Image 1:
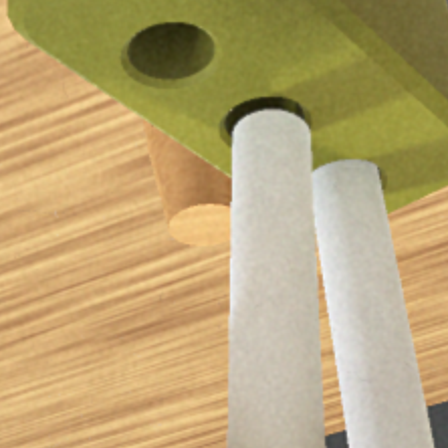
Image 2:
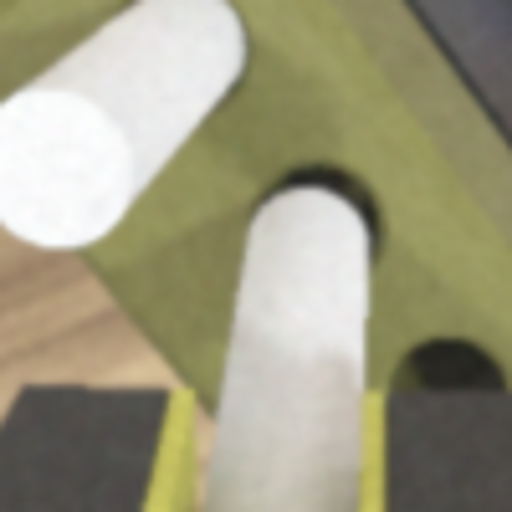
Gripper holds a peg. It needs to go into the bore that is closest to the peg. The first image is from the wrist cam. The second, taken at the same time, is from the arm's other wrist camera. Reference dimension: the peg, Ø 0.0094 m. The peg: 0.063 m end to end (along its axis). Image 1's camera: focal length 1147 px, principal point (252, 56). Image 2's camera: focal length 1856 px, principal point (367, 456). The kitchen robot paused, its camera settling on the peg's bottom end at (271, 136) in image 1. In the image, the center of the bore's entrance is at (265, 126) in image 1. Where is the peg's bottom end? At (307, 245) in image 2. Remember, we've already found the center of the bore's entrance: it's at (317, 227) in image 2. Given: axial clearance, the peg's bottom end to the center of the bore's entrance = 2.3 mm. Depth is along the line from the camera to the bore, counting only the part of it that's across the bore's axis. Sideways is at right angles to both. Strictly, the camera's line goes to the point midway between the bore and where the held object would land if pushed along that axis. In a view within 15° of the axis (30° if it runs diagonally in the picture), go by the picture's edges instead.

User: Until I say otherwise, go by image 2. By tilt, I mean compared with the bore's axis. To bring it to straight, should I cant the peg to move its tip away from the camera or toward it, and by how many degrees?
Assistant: Tip away from the camera, 2°
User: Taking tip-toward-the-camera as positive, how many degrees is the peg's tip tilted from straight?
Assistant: 2 degrees
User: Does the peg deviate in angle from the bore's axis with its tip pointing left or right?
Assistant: left
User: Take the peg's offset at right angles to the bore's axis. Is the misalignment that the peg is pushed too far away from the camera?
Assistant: Yes
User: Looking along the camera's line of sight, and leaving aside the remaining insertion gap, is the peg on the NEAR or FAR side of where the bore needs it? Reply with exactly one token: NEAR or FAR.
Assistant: FAR
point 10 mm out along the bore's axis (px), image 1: (274, 194)
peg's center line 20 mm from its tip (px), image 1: (273, 274)
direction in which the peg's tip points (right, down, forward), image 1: [0.00, -0.69, 0.72]
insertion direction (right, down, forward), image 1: [-0.09, -0.75, 0.65]
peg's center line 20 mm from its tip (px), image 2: (297, 351)
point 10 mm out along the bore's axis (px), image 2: (300, 264)
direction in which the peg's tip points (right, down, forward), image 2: [0.01, -0.47, 0.88]
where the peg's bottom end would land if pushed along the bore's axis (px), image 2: (311, 237)
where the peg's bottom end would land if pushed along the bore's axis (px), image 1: (269, 121)
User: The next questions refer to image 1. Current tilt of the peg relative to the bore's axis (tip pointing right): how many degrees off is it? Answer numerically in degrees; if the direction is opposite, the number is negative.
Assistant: +5
